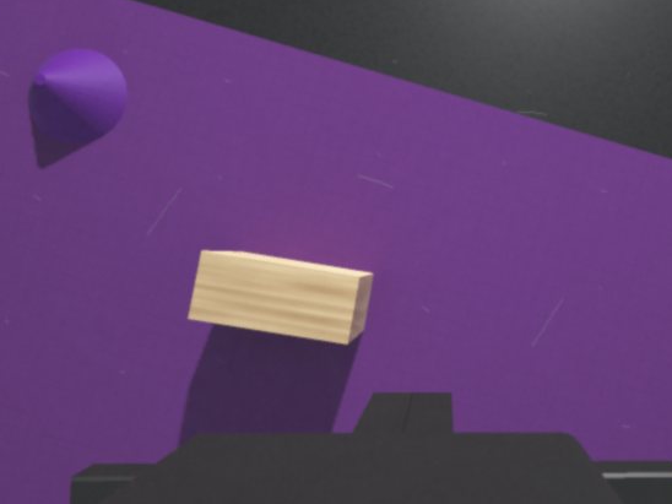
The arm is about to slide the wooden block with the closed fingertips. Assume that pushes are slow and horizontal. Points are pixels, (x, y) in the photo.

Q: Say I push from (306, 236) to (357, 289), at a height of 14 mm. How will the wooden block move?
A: It slides, and turns clockwise by about 20° (seen from above).
